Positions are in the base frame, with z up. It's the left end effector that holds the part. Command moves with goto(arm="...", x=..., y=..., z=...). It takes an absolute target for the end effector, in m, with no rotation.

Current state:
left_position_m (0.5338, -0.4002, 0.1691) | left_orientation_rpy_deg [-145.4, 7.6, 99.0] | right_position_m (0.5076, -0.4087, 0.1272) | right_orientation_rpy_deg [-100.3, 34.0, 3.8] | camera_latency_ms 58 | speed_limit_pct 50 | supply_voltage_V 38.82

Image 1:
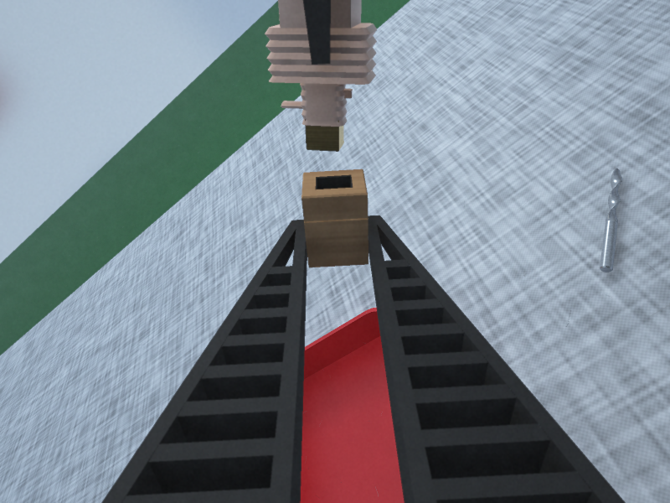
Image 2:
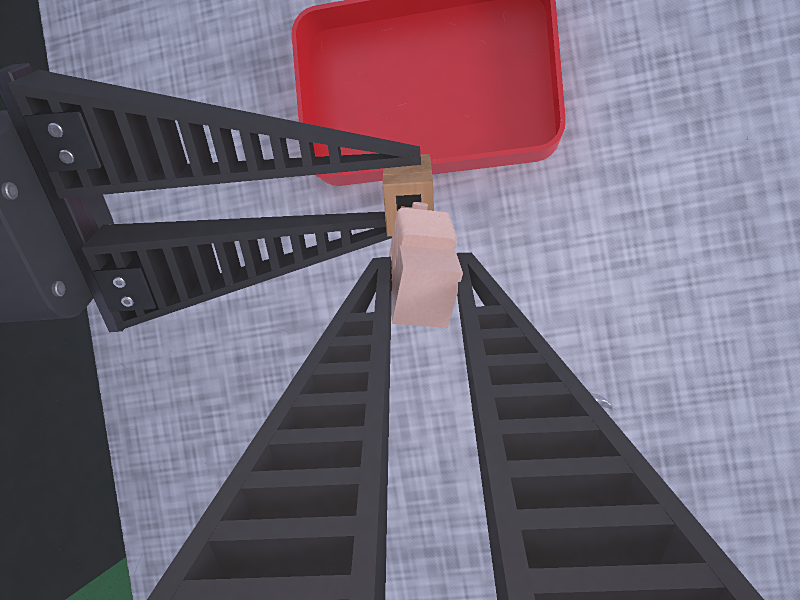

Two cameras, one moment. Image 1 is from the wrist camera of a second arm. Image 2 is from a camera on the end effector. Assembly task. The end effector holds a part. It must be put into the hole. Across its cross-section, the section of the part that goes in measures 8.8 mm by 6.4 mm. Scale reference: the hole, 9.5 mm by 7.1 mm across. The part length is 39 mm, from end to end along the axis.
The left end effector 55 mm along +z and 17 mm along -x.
goto(arm="left", x=0.5168, y=-0.4002, z=0.2241)
